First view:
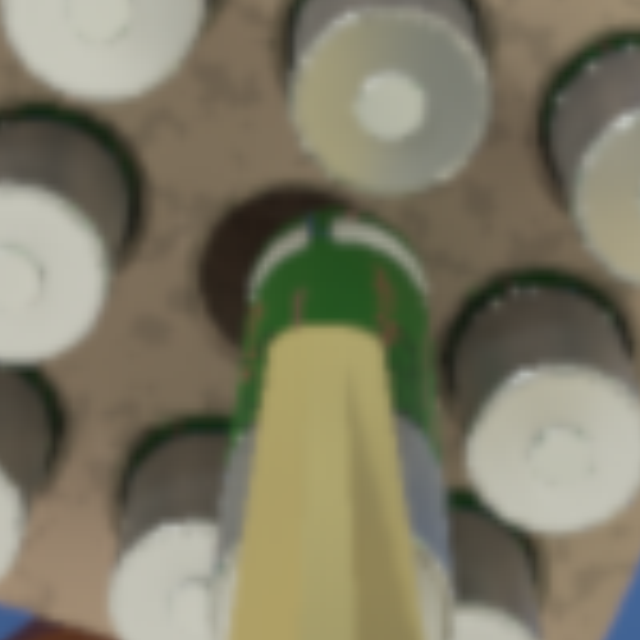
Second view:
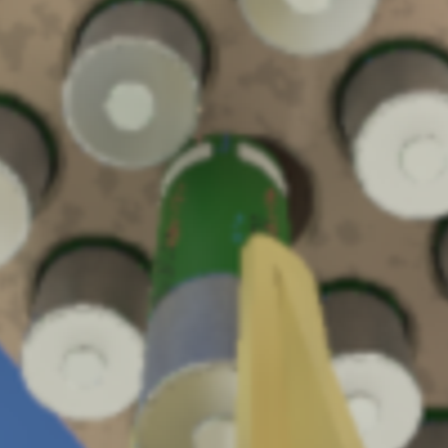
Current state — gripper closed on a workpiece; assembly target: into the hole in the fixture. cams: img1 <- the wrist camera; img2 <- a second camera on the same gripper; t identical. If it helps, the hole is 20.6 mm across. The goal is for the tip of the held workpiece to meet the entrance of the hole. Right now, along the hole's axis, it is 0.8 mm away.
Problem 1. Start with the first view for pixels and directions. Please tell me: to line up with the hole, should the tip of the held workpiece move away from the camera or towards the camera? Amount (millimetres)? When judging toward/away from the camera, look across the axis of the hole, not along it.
0.3 mm towards
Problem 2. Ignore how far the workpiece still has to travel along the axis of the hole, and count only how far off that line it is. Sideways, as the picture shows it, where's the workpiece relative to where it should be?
Too far right
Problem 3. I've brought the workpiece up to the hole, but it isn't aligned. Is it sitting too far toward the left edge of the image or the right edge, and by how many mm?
The right edge, 4.8 mm
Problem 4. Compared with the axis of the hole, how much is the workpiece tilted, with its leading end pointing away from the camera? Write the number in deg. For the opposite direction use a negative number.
1
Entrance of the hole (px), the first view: [294, 282]
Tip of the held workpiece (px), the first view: [339, 289]
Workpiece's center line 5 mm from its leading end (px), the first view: [338, 307]
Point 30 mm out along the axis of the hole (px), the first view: [289, 410]
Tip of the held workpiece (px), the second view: [223, 187]
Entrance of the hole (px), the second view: [247, 205]
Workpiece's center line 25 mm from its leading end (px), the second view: [222, 263]
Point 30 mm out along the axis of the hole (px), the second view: [250, 295]
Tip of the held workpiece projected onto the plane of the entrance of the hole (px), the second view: [223, 185]
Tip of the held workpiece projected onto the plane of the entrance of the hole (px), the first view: [339, 286]
